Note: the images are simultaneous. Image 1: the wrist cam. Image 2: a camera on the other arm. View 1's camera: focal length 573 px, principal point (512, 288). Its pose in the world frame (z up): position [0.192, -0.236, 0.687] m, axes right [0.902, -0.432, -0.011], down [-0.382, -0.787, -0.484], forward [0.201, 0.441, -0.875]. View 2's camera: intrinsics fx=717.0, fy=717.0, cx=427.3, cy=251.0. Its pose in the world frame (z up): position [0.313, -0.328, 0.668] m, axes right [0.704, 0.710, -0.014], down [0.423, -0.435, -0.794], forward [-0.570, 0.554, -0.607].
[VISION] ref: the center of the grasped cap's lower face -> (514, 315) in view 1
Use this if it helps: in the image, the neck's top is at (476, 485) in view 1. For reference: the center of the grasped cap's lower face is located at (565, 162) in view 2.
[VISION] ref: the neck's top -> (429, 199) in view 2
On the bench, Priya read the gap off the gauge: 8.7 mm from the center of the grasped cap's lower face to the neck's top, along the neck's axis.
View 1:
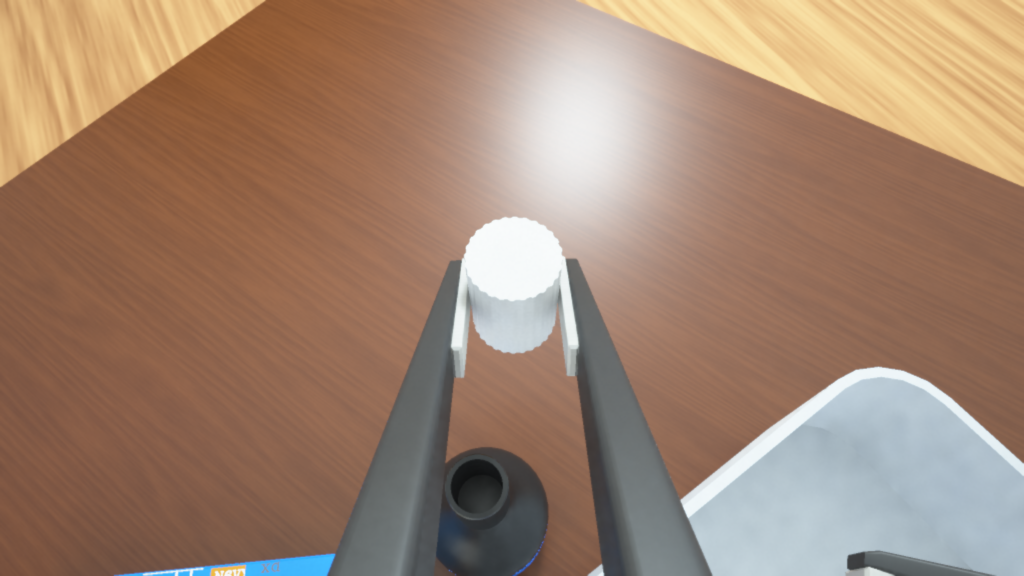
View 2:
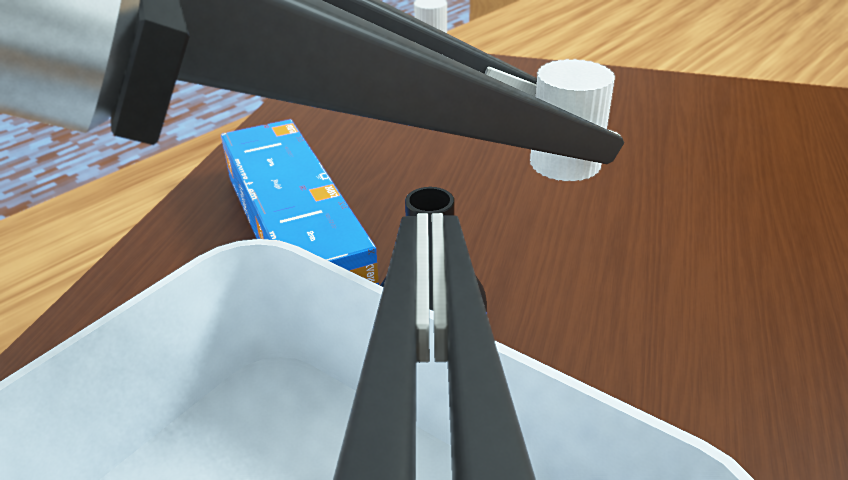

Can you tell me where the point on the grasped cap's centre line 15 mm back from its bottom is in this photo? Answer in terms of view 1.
(513, 283)
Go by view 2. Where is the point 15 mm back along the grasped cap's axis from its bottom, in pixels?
(571, 112)
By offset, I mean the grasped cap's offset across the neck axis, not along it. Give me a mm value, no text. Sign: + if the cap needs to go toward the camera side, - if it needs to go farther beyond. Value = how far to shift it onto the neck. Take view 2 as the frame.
8.1
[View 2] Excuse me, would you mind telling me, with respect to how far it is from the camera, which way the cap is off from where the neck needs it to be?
Too far from the camera
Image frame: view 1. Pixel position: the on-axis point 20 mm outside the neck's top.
(469, 466)
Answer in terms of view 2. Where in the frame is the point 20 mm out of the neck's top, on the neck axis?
(428, 135)
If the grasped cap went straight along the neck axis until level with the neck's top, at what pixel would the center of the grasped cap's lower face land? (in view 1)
(514, 331)
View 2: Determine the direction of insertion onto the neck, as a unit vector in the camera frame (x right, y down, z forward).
[0.01, 0.79, 0.61]
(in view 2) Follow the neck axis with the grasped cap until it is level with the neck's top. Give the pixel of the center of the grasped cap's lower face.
(562, 189)
